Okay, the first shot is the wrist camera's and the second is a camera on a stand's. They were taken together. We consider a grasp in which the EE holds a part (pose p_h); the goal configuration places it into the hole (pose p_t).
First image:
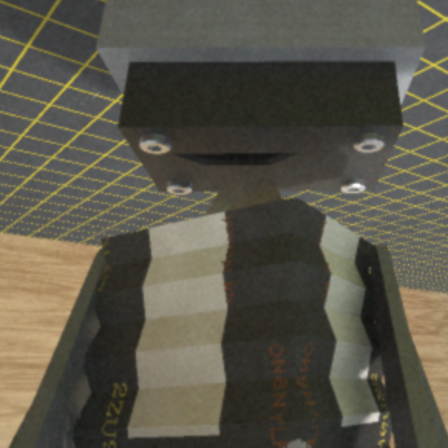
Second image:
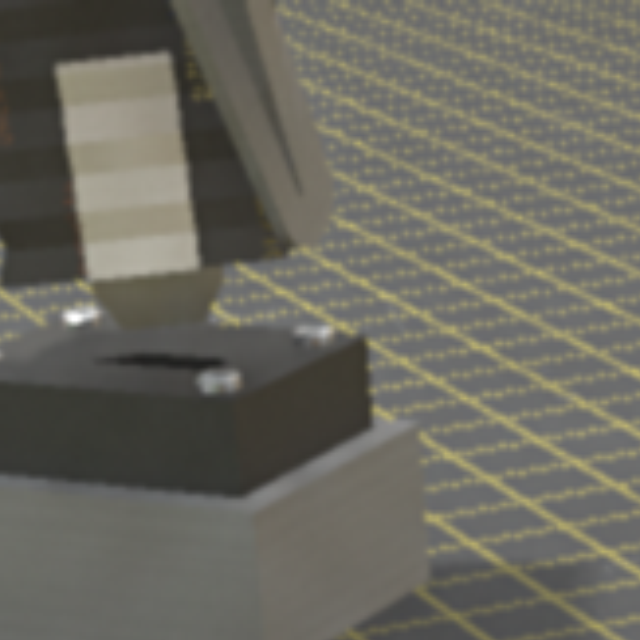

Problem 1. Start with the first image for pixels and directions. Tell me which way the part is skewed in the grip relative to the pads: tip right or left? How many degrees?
2° left
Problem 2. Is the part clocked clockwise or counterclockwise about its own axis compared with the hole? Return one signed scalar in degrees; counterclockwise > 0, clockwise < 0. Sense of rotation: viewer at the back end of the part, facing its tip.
28
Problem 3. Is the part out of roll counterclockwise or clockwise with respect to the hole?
Counterclockwise
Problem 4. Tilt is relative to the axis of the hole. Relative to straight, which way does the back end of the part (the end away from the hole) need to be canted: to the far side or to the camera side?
Far side
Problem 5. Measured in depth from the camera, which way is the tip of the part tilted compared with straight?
Away from the camera
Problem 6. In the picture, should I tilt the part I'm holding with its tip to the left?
No
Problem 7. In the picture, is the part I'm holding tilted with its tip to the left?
Yes
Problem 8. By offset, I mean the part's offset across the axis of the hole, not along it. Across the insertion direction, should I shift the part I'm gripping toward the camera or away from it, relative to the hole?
I should shift it toward the camera.
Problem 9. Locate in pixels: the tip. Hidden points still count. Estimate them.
x=247, y=184
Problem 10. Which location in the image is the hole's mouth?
x=236, y=159
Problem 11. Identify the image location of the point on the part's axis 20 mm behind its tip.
x=246, y=291
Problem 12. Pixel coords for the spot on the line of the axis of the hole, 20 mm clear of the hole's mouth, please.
x=231, y=263
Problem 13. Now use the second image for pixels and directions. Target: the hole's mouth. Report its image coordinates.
x=172, y=361
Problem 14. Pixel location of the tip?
x=165, y=324
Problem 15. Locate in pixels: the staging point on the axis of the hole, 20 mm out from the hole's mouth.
x=159, y=217
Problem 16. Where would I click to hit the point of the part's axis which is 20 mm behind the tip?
x=144, y=181
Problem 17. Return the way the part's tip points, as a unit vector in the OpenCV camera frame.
[0.12, 0.90, 0.41]
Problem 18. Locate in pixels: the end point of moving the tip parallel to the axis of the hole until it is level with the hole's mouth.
x=168, y=356
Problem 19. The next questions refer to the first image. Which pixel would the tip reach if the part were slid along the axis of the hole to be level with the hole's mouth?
x=247, y=163
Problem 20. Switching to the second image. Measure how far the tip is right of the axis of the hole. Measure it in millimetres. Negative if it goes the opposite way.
-1
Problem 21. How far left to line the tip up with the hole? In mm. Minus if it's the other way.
-1
